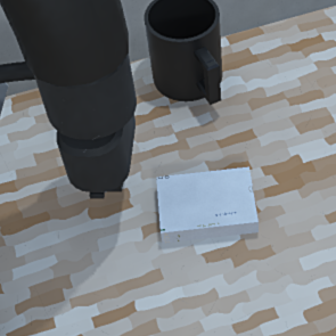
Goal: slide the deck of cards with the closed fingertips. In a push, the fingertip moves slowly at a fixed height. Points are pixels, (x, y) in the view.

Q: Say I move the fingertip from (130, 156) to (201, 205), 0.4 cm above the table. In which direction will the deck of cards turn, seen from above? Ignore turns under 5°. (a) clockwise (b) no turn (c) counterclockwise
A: c
